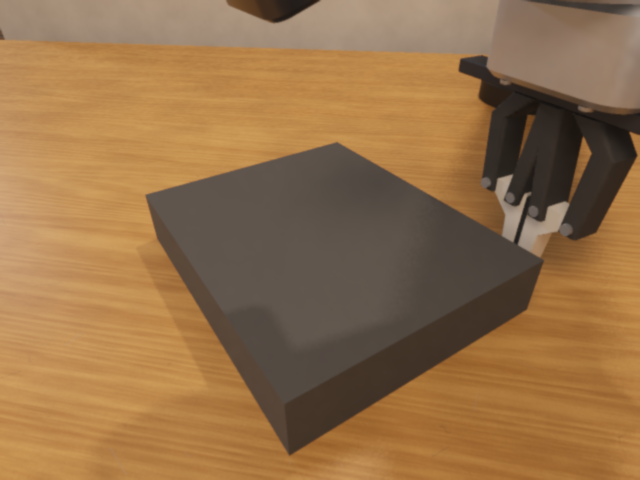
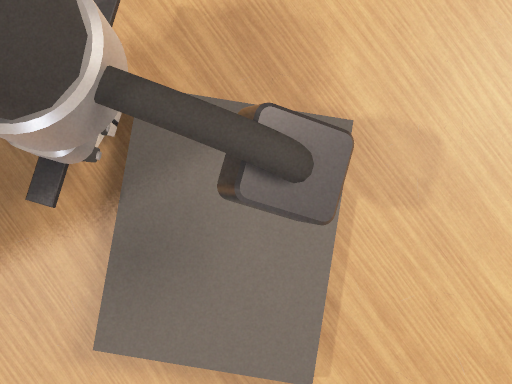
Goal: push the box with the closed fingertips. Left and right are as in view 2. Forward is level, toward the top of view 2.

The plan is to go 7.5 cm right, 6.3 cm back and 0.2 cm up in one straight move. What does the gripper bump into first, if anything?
The box
